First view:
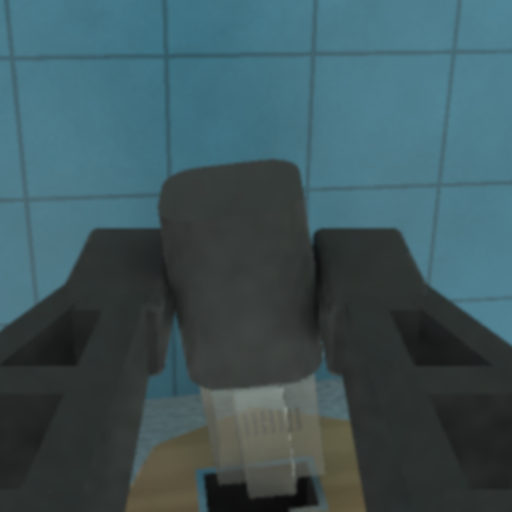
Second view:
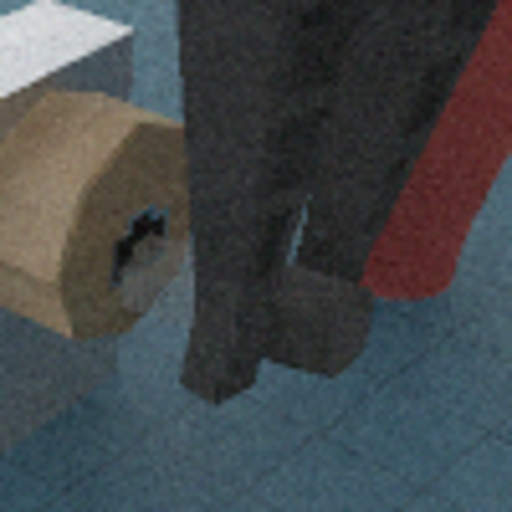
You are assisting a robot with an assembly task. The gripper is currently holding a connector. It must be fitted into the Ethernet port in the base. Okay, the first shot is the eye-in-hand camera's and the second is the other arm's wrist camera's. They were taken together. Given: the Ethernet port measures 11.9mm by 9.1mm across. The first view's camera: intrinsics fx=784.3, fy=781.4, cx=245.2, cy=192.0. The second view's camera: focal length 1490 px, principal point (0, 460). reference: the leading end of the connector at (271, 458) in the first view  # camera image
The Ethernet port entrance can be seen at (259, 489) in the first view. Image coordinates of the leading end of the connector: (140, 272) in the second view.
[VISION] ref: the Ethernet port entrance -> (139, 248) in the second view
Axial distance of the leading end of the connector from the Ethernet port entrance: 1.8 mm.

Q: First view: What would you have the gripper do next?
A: Swing the connector's rear end 5 degrees to the right and 5 degrees away from the viewer, pivoting on its tip. Roll it 7 degrees anticlockwise, as seen from its rear end. Shift the connector 1.4 mm to the left and 2.9 mm toward the viewer. Then slide it straight in.
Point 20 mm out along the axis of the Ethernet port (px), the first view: (252, 333)
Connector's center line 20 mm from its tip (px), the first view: (249, 313)
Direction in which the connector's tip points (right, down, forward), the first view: [0.12, 0.88, 0.45]
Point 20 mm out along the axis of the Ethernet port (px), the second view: (250, 296)
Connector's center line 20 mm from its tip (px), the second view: (259, 306)
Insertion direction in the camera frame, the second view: [-0.75, -0.42, 0.52]
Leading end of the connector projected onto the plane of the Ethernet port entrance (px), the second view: (131, 268)
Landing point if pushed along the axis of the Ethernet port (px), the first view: (271, 470)

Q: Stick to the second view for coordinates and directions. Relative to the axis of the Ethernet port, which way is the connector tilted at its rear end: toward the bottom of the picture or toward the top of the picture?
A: Up

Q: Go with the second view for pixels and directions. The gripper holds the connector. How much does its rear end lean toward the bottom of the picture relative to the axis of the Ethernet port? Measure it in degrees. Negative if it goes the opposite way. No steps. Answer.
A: -7
